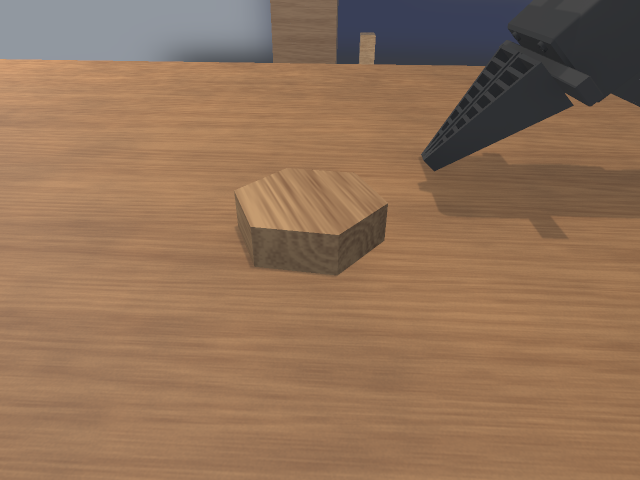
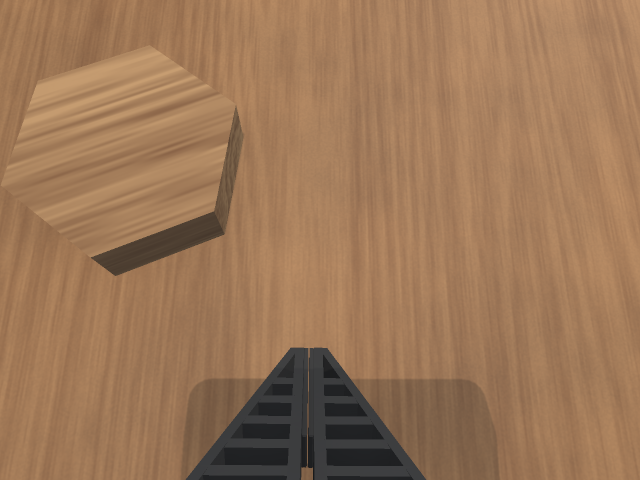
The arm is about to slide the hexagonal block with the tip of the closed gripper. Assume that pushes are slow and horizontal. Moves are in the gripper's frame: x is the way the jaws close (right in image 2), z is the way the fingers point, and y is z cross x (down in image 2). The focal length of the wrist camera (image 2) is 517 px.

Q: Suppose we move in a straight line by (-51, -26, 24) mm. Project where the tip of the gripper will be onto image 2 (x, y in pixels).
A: (126, 227)

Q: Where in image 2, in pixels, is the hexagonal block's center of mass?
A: (132, 159)

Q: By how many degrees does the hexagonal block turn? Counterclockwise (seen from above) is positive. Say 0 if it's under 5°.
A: -13
